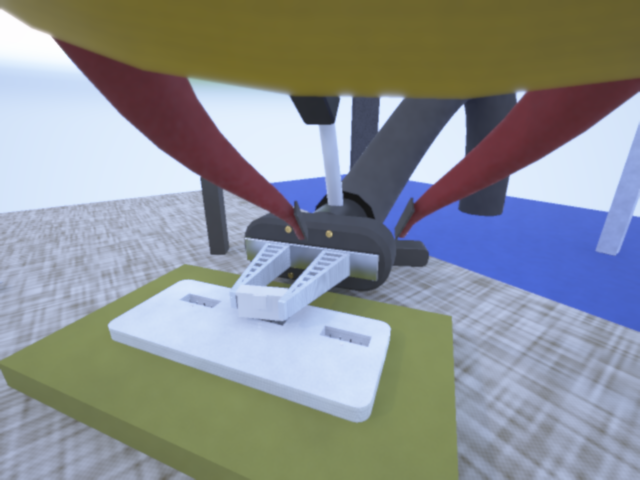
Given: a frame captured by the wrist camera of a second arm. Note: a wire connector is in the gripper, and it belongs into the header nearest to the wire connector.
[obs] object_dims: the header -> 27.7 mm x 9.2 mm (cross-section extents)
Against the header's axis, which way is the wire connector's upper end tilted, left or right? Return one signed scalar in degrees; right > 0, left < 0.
+2
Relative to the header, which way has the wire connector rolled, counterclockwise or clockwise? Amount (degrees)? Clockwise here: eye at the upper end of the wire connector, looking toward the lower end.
Counterclockwise, 15 deg
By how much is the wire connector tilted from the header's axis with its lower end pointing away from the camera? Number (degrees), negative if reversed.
+1
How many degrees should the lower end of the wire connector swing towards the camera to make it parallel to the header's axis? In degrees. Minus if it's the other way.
+1
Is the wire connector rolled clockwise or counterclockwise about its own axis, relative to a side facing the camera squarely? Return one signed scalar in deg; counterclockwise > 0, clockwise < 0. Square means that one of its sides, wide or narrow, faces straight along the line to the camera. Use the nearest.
-17
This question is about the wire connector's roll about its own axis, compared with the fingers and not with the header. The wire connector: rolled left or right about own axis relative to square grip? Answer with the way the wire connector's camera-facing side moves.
Right
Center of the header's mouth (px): [266, 316]
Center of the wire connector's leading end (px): [263, 314]
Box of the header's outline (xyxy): [242, 307, 289, 325]
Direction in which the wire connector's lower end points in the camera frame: [-0.04, 0.93, 0.36]
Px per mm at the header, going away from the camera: 0.9
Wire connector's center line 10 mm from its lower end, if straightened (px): [261, 300]
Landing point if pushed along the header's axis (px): [263, 318]
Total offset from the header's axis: 2.8 mm
